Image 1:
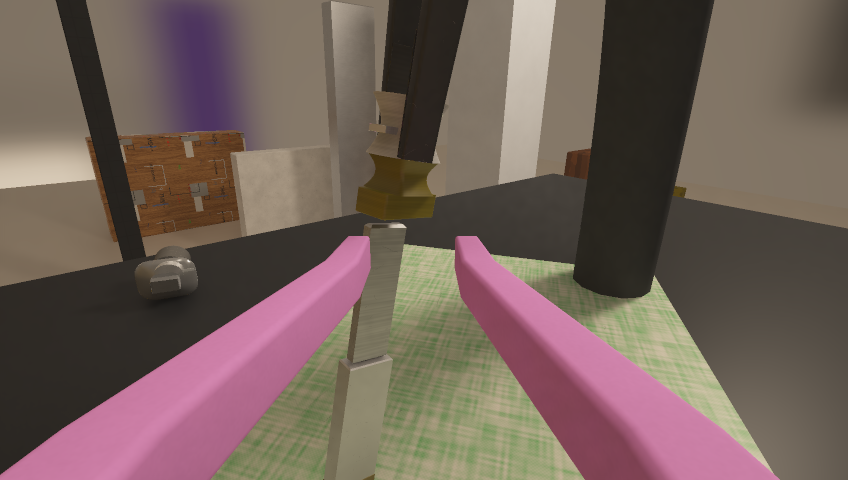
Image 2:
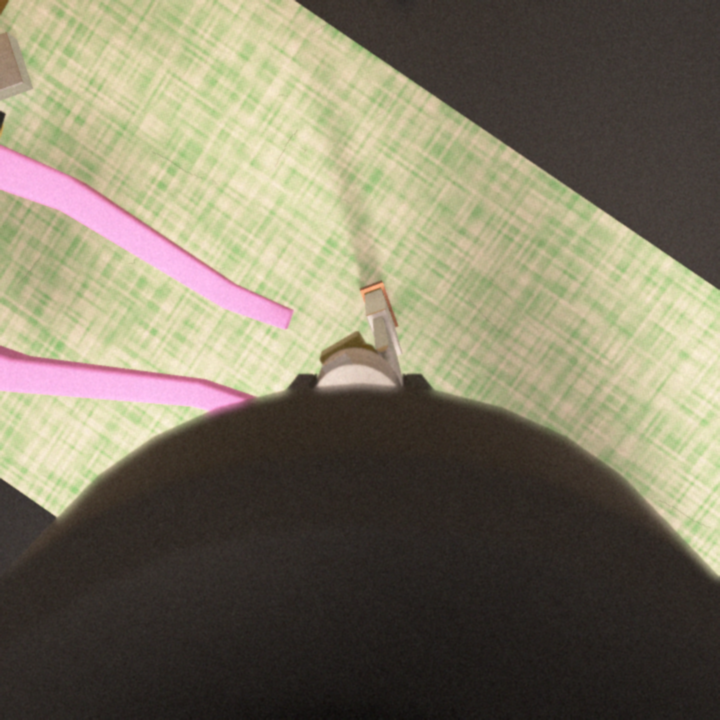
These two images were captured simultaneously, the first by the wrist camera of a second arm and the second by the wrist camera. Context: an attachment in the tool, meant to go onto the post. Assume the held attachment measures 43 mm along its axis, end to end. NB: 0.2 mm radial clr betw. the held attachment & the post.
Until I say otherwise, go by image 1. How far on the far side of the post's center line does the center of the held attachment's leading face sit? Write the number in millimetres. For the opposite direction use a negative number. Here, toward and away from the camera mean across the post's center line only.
-10.6

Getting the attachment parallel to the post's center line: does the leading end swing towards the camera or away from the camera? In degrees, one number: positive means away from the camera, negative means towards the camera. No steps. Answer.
0.0

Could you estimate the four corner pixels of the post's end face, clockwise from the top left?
[369, 222], [399, 222], [402, 224], [372, 224]

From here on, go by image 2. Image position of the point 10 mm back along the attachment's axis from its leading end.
[360, 382]

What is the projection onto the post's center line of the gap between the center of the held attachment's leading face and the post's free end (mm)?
6.5 mm

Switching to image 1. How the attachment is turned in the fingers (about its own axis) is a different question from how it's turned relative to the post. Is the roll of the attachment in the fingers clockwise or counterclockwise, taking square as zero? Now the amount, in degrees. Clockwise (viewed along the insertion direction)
Counterclockwise, 30.9°

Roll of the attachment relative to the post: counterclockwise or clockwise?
Counterclockwise

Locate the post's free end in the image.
[386, 223]

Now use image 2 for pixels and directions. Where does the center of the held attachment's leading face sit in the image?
[360, 374]

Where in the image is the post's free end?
[390, 370]

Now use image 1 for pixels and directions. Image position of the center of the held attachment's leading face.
[395, 214]

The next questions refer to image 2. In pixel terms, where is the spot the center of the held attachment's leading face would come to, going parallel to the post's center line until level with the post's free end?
[360, 370]

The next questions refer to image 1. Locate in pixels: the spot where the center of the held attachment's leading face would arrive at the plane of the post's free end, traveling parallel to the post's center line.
[392, 230]

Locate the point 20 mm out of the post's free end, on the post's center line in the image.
[393, 175]

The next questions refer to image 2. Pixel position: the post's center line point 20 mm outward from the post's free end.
[393, 386]
